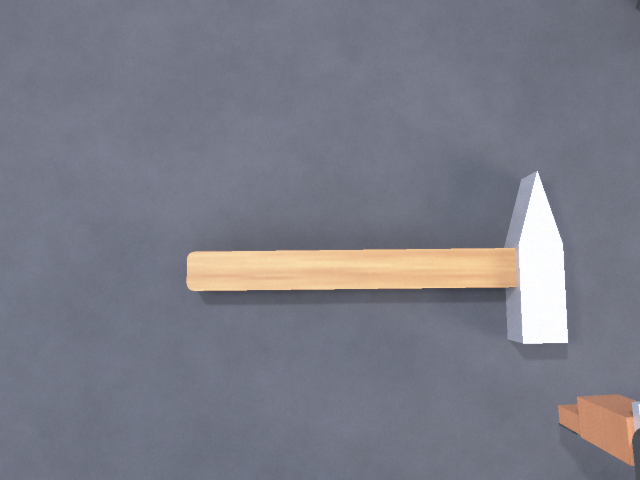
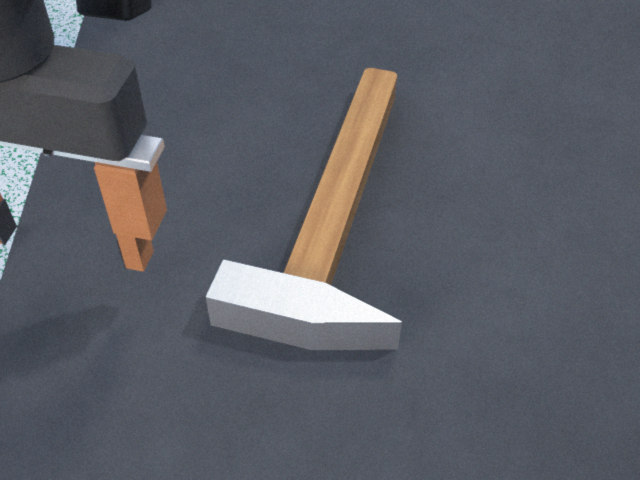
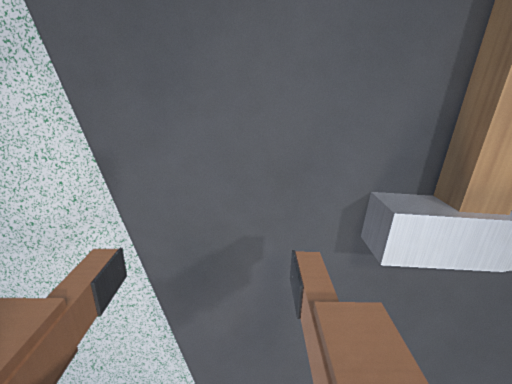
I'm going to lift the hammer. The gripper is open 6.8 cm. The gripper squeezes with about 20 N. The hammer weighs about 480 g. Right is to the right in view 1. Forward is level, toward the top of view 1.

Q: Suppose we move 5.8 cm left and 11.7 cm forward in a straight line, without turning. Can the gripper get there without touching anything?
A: Yes.
